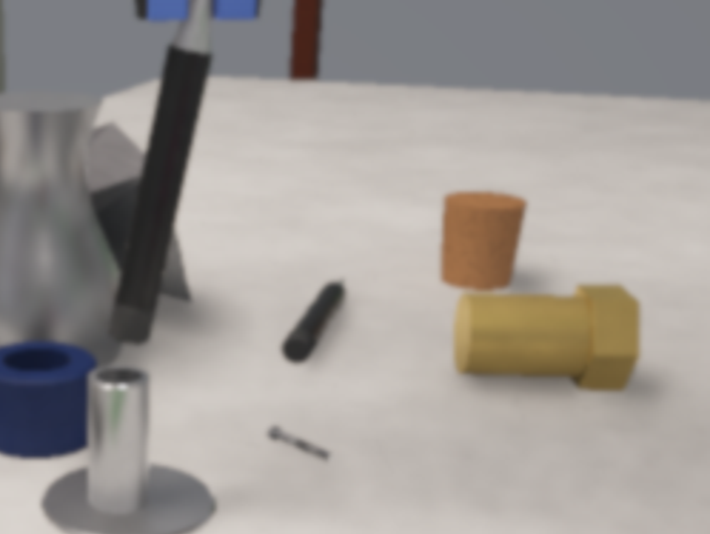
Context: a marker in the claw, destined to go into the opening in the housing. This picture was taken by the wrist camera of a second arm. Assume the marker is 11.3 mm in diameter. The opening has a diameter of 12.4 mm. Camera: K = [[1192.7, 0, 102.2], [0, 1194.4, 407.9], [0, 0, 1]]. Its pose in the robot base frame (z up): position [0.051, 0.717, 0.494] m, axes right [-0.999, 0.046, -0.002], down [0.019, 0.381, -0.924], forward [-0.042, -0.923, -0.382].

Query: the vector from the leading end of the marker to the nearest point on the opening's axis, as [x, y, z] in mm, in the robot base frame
[2.3, 0.3, 0.0]
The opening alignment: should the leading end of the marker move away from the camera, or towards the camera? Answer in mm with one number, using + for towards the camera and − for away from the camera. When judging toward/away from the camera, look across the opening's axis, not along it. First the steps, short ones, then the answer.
Bottom at [128, 338], opening at [119, 375]
Gap along the axis ≈ 10.3 mm
Pushed straight in, it lands at [127, 375]
Its miss has a component of 0.5 px away from the camera
Scale that way ≈ 1.35 px/mm
Offset = 0.5 / 1.35 = 0.4 mm
So: 0.4
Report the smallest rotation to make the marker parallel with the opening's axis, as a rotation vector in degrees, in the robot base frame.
[-2, 12, 0]
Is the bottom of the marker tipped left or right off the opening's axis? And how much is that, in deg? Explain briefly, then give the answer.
Bottom at [128, 338]
50 mm back along its center line: [169, 148]
If it were straight, that would be at [129, 146]
The difference has a component of 39.9 px right
At about 4.05 px/mm, that's 39.9 / 4.05 = 9.9 mm
Its top leans asin(9.9 / 50) = 11° that way, so its bottom points left
So: Left, 11°
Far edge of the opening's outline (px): [119, 367]
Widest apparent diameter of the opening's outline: 46 px
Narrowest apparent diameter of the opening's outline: 17 px
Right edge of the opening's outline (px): [142, 376]
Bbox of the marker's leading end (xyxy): [110, 332, 145, 344]
